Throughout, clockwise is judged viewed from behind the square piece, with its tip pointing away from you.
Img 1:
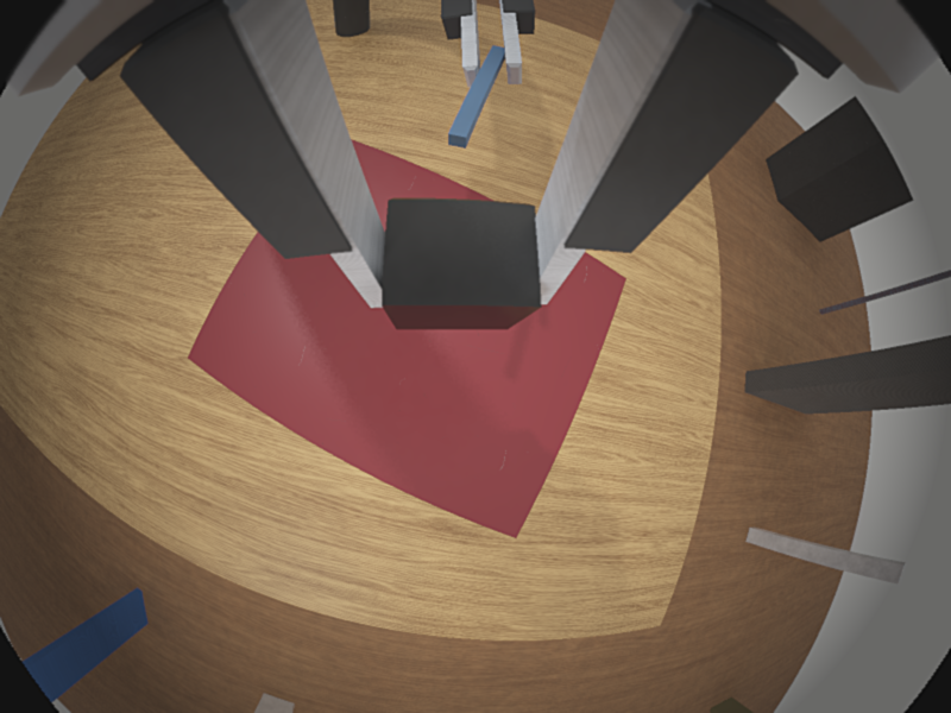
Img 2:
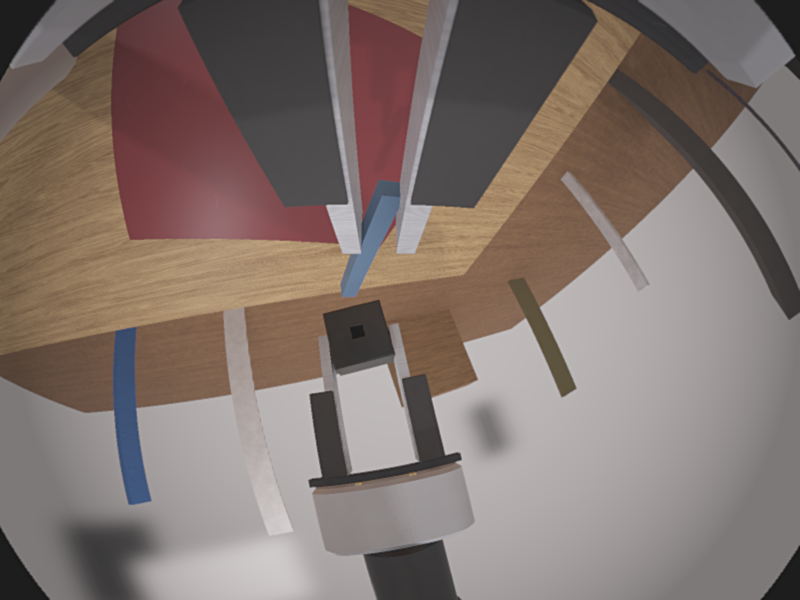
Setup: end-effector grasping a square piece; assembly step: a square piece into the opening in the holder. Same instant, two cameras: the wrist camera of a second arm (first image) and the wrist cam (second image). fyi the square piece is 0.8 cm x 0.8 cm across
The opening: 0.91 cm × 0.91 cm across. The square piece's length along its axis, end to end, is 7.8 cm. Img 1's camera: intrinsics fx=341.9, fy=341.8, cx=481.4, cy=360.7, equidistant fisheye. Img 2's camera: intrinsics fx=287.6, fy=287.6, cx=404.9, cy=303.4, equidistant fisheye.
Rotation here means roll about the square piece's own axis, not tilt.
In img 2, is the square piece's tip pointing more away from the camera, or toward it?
Away
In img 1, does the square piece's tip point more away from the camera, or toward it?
Toward
